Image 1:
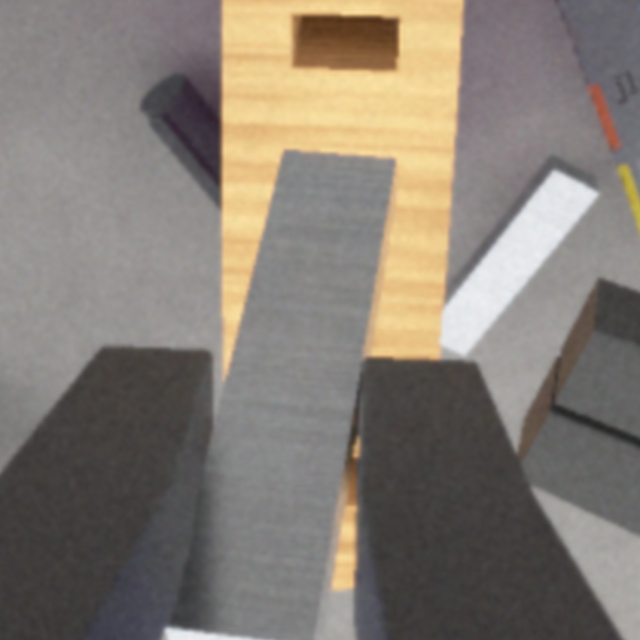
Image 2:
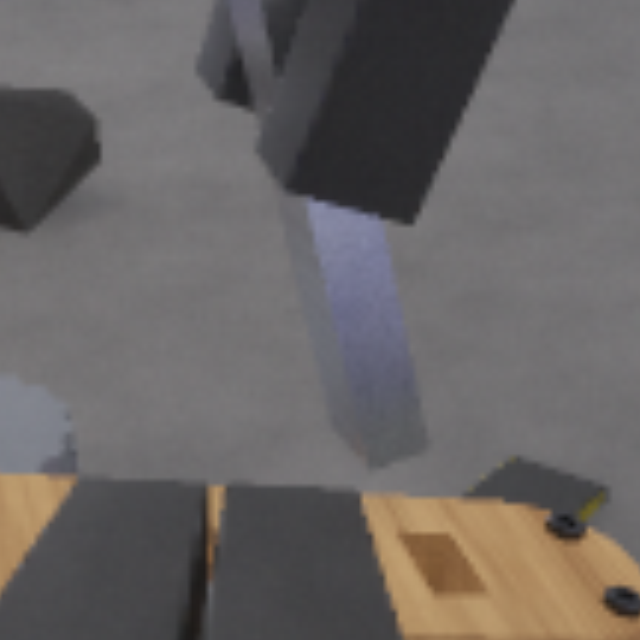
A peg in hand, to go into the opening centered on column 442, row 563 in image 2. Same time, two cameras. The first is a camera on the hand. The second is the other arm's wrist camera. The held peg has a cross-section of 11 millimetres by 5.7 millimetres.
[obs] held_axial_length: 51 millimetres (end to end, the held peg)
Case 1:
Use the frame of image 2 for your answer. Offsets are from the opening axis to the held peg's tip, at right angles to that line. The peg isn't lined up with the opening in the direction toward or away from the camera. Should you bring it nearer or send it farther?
Farther
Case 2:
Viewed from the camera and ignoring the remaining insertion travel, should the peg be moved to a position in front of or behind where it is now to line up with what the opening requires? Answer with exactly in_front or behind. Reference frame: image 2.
behind
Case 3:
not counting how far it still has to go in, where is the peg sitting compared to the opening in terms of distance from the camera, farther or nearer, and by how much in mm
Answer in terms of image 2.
nearer, 4.6 mm
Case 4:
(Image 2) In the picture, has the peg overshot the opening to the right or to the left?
It has overshot to the left.
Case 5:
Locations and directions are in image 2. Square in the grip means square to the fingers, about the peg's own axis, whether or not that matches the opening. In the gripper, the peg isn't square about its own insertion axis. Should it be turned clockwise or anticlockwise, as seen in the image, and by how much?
clockwise, 2.6°
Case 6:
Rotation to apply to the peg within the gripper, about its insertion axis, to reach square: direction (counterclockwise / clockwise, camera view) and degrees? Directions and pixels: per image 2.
clockwise, 2.6°
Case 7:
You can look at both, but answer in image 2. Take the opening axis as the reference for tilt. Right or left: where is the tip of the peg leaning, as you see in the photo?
right
